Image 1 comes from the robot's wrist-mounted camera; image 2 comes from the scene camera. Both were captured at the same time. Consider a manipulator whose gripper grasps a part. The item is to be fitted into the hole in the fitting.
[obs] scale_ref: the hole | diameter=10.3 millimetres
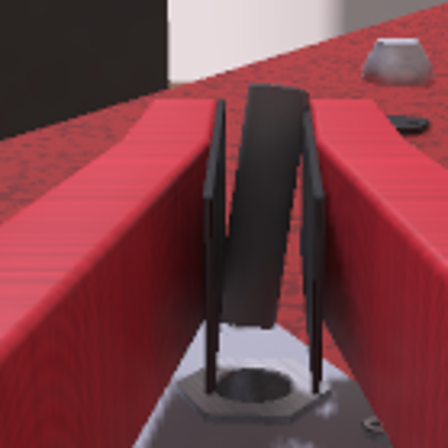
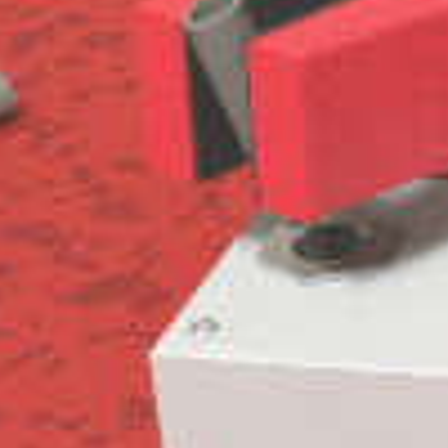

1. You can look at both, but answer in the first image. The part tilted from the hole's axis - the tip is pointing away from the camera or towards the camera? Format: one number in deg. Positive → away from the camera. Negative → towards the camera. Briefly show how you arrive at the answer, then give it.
If it were straight, the part would be seen about 69° from end-on
It's seen about 83° from end-on
Its top leans 83 - 69 = 14° away from the camera, so its tip points towards the camera
So: -14
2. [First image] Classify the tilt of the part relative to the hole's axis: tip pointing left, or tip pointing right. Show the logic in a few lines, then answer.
Tip at (244, 323)
30 mm back along its center line: (277, 102)
If it were straight, that would be at (244, 103)
The difference has a component of 33.6 px right
At about 7.65 px/mm, that's 33.6 / 7.65 = 4.4 mm
Its top leans asin(4.4 / 30) = 8° that way, so its tip points left
So: Left
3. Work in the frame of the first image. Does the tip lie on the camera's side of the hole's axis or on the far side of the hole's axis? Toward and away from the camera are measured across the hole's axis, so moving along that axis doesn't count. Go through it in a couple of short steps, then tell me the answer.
The first image: tip at (244, 323), hole at (253, 384)
The second image: tip at (308, 208), hole at (330, 242)
Let g be the gap along the axis, d the offset away from the first image's camera, and s the offset to the right in the first image
s ≈ -1.1 mm
In the first image it looks 8.1 mm out along the axis: 0.91 g + 0.41 d = 8.1
In the second image it looks -2.2 mm across the axis (right is positive): -0.74 d - 0.67 s = -2.2
Solving: g = 7.1 mm, d = 4.0 mm
So: Far side
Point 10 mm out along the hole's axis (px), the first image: (253, 313)
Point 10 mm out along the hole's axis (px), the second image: (321, 173)
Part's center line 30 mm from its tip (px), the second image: (216, 19)
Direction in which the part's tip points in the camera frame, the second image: [0.41, 0.84, 0.37]
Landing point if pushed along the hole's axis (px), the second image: (314, 256)
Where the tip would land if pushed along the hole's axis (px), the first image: (244, 372)
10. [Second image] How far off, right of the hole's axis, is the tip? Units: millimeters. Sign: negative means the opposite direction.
-2.3
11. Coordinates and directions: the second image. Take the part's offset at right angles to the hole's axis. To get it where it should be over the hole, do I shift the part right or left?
right
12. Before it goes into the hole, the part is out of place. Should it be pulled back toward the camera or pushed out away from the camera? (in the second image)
Pushed out
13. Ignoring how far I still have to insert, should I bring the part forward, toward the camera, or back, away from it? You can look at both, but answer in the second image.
I should bring it back.
